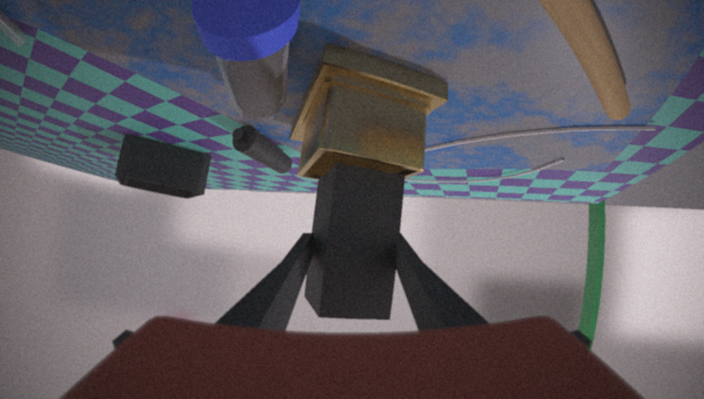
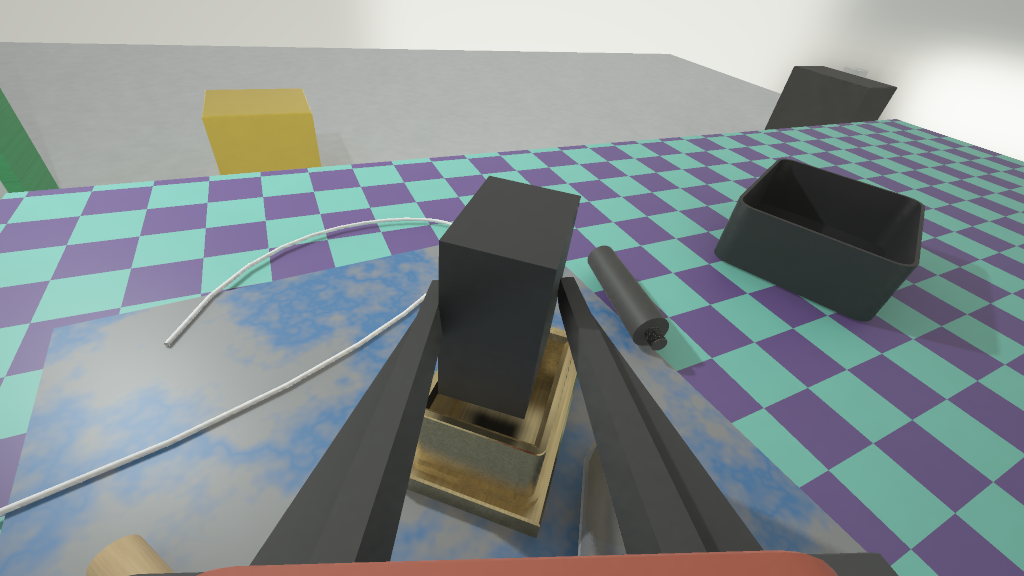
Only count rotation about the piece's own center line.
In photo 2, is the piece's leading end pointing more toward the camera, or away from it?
away

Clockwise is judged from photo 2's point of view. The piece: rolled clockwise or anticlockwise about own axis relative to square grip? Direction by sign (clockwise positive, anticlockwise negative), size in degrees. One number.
17
